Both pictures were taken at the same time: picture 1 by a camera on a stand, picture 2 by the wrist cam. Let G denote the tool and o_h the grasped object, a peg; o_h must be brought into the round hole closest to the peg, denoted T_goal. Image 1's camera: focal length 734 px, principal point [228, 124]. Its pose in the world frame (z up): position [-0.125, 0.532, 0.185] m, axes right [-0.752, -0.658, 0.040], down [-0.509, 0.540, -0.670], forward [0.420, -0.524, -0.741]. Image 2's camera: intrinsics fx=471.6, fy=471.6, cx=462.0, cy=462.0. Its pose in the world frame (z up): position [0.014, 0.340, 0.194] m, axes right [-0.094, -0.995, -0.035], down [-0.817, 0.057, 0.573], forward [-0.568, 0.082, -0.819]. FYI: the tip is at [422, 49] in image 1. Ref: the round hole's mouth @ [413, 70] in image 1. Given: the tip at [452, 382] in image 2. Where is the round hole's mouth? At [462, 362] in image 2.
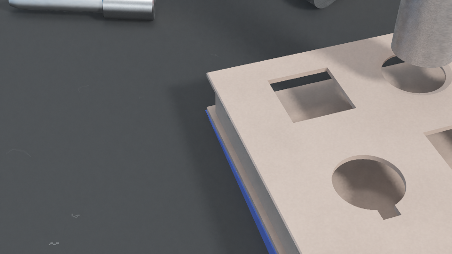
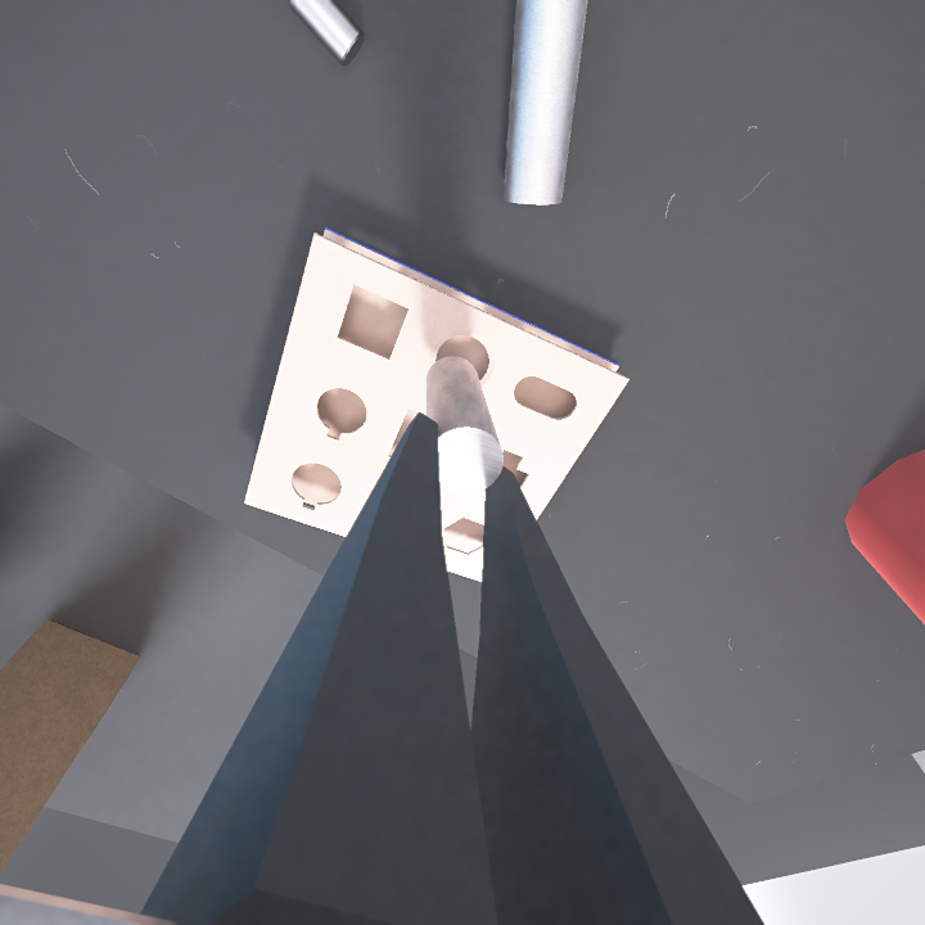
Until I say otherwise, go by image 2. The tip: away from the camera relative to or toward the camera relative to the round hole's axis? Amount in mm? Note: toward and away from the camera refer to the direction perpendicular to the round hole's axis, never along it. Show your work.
Image 2: tip at [452, 382], round hole at [462, 362]
Image 1: tip at [422, 49], round hole at [413, 70]
Let g be the gap along the axis, d the offset away from image 2's camera, and s the offset to the right in image 2
s ≈ -3.8 mm
In image 2 it looks 7.2 mm out along the axis: 0.32 g + 0.95 d + 0.03 s = 7.2
In image 1 it looks 6.9 mm out along the axis: 0.79 g - 0.3 d + 0.53 s = 6.9
Solving: g = 12.6 mm, d = 3.5 mm
So: Away, 3.5 mm

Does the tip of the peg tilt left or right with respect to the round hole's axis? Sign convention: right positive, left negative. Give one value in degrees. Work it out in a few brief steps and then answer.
Tip at [452, 382]
50 mm back along its center line: [461, 440]
If it were straight, that would be at [448, 445]
The difference has a component of 12.9 px right
At about 3.52 px/mm, that's 12.9 / 3.52 = 3.7 mm
Its rear end leans asin(3.7 / 50) = 4° that way, so its tip points left
So: -4

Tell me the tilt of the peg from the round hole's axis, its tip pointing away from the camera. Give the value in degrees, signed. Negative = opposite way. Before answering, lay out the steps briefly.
Tip at [452, 382]
50 mm back along its center line: [461, 440]
If it were straight, that would be at [448, 445]
The difference has a component of 5.4 px toward the camera
At about 3.1 px/mm, that's 5.4 / 3.1 = 1.7 mm
Its rear end leans asin(1.7 / 50) = 2° that way, so its tip points away from the camera
So: +2

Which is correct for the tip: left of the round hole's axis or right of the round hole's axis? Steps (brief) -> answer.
Tip at [452, 382], round hole at [462, 362]
Gap along the axis ≈ 12.5 mm
Pushed straight in, it lands at [452, 370]
Its miss has a component of 9.6 px left
Scale that way ≈ 2.52 px/mm
Offset = 9.6 / 2.52 = 3.8 mm
So: Left
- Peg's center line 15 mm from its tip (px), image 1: [433, 8]
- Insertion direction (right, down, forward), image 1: [-0.01, 0.73, 0.69]
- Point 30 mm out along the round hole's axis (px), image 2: [462, 391]
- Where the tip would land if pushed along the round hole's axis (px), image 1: [415, 80]
